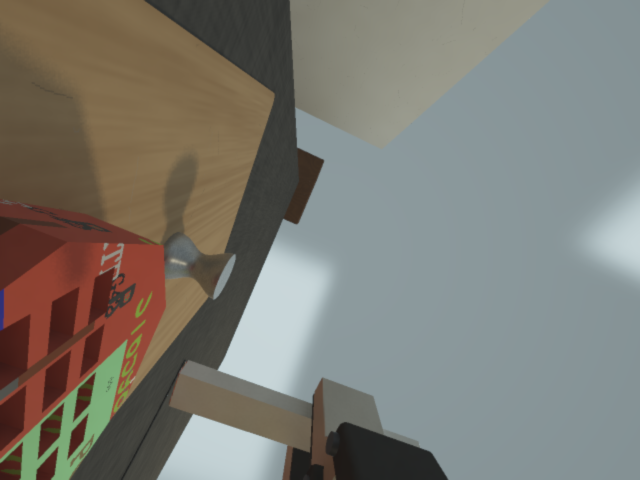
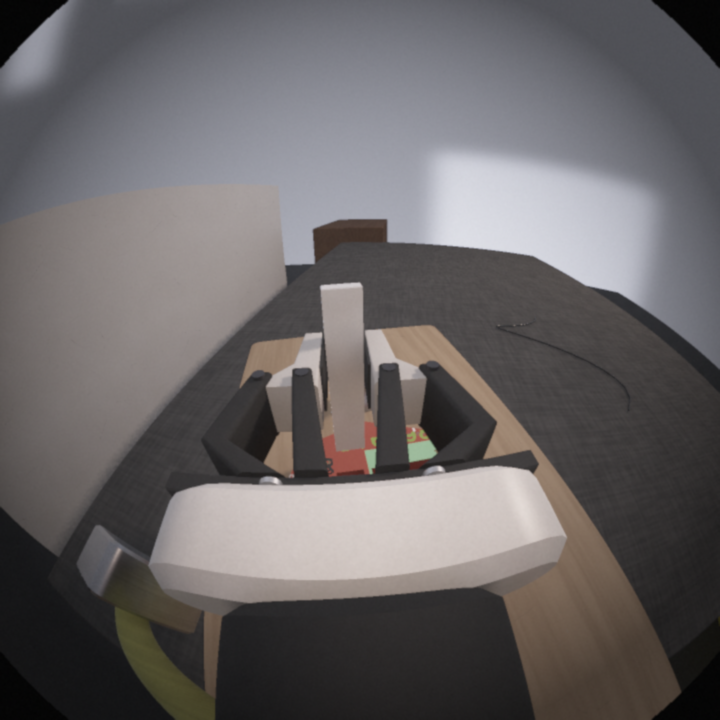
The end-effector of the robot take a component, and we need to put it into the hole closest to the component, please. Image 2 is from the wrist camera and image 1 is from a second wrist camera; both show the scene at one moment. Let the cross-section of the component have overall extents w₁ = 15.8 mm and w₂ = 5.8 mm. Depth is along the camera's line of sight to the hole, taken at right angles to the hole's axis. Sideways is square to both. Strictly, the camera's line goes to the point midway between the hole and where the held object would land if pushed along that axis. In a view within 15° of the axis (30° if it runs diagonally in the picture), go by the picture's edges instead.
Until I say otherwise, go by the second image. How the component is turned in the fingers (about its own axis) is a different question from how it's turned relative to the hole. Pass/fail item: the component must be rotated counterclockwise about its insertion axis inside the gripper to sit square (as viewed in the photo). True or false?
False

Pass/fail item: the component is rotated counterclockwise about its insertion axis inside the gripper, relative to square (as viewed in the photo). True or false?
True

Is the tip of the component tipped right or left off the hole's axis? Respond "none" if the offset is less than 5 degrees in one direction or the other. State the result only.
none

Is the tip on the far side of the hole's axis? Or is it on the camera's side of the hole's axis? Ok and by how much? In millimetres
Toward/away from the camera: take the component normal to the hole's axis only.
0 mm

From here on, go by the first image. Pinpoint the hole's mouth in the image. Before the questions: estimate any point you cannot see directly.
(92, 350)

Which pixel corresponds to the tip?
(177, 382)

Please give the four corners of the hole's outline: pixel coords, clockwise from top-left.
(85, 338), (104, 323), (97, 361), (79, 378)

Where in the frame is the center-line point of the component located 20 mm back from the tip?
(234, 402)

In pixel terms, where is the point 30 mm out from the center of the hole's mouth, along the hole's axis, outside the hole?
(182, 381)

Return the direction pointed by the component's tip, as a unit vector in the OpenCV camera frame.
[-0.91, -0.39, -0.12]

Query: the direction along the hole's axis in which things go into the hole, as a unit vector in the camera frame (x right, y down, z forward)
[-0.91, -0.39, -0.12]

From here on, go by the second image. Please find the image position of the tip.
(349, 446)

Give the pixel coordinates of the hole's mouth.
(350, 475)

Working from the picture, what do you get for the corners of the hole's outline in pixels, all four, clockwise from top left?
(336, 472), (363, 469), (365, 478), (337, 482)

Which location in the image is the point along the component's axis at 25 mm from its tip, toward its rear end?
(347, 413)

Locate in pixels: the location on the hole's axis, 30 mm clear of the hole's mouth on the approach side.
(348, 444)

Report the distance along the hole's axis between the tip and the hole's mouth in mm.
29 mm

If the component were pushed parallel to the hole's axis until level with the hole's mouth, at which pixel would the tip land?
(351, 476)

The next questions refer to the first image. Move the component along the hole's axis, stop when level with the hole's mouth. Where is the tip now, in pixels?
(91, 352)
